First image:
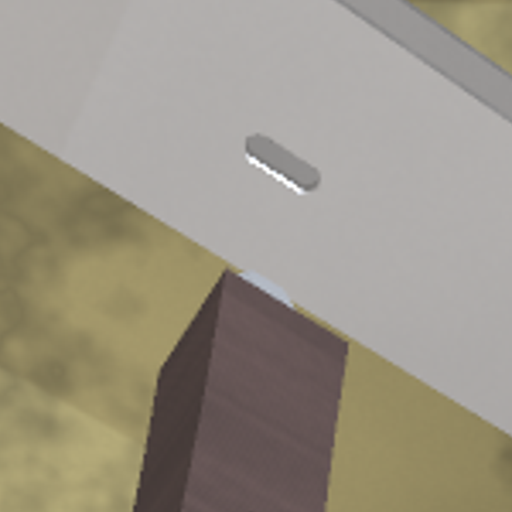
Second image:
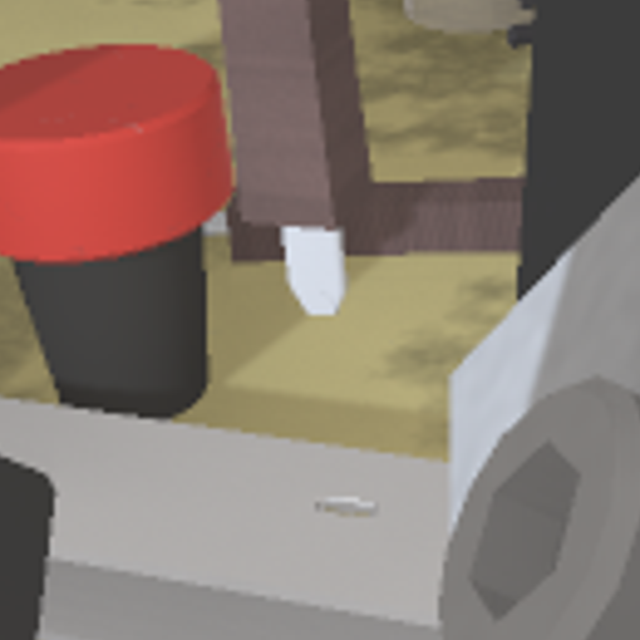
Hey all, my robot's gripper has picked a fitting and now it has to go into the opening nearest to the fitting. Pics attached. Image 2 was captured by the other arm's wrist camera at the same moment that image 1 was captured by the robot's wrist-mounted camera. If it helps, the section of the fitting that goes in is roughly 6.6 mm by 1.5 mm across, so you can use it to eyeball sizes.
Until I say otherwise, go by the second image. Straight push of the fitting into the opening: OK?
Yes. It's lined up and straight, so guide it straight in.

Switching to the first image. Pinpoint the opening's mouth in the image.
[282, 164]

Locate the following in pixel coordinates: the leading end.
[265, 283]

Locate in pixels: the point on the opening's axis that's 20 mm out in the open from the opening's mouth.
[267, 256]

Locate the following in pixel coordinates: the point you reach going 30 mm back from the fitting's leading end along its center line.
[233, 477]

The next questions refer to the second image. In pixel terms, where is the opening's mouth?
[347, 506]

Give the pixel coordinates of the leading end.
[321, 313]

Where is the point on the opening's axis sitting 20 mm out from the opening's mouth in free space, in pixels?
[328, 353]

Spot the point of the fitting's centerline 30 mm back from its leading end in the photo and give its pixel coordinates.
[289, 47]

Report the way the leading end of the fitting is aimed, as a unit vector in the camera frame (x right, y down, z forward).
[0.06, 0.90, 0.42]

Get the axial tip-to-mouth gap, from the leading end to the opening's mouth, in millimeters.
24.9 mm

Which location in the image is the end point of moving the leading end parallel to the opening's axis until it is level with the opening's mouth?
[345, 506]

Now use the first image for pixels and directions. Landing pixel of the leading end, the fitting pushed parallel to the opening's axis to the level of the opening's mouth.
[284, 165]
